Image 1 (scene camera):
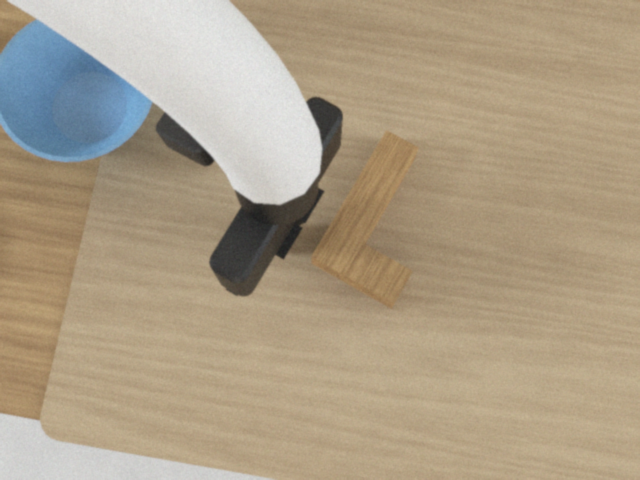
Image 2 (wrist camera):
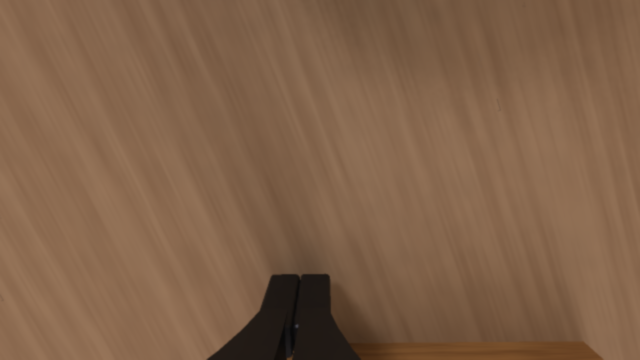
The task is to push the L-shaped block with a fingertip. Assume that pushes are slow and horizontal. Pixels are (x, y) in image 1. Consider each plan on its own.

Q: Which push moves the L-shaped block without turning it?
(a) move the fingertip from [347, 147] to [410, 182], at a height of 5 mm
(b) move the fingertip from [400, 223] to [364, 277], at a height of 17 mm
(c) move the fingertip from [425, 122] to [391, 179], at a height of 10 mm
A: (c)
